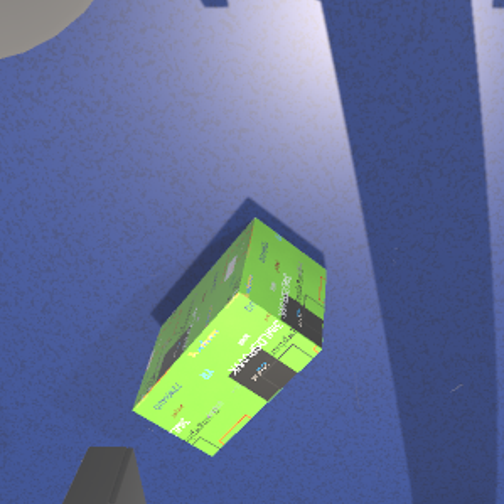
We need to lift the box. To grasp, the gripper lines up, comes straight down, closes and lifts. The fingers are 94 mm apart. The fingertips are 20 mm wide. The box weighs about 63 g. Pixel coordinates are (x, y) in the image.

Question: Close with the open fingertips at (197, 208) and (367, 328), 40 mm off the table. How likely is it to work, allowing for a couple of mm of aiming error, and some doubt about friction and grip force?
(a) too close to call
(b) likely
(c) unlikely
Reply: a
